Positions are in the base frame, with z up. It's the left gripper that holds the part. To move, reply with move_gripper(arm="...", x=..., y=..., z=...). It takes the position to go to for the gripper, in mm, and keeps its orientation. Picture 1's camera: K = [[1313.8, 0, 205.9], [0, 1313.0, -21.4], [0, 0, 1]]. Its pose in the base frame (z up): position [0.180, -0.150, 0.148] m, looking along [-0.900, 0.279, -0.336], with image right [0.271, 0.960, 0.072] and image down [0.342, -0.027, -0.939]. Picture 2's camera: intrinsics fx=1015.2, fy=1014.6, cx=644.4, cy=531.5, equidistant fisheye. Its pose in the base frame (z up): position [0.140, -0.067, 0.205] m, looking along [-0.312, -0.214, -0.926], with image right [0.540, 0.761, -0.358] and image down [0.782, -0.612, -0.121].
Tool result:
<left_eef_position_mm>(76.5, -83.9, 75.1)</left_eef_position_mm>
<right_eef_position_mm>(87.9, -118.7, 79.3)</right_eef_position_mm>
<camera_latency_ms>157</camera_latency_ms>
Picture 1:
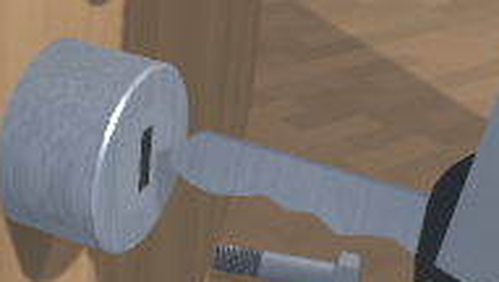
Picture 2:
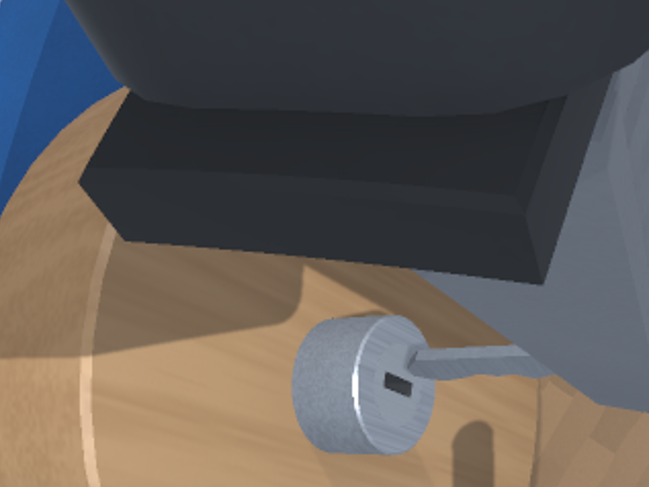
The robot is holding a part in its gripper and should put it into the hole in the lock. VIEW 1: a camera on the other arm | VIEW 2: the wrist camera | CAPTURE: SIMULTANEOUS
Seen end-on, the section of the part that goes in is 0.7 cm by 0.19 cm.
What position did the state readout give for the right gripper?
(87.9, -118.7, 79.3)

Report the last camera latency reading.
157 ms
